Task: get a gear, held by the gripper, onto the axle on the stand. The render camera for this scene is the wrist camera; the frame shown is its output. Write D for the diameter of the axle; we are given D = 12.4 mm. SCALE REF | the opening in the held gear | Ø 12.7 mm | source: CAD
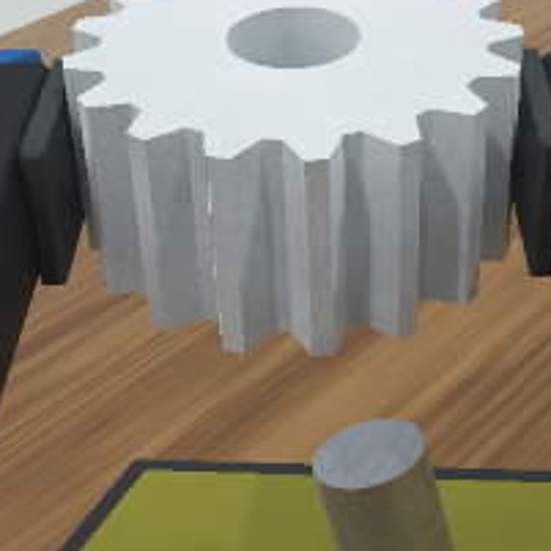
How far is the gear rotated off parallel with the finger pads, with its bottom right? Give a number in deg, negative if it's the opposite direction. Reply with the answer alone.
0.0

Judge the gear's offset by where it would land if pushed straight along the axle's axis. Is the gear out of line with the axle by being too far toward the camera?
No

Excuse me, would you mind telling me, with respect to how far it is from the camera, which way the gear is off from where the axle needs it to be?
Too far from the camera

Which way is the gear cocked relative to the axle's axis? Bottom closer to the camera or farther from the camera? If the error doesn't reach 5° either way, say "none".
farther

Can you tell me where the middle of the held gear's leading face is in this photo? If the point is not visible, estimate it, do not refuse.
(300, 214)

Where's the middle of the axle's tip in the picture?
(368, 452)

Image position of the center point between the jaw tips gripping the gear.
(297, 116)

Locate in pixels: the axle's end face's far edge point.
(359, 423)

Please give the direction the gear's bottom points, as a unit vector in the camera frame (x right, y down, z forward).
[0.03, 0.86, 0.51]

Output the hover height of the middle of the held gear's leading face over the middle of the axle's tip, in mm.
27.7 mm

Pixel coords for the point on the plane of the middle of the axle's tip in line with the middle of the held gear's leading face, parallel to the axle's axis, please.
(366, 443)
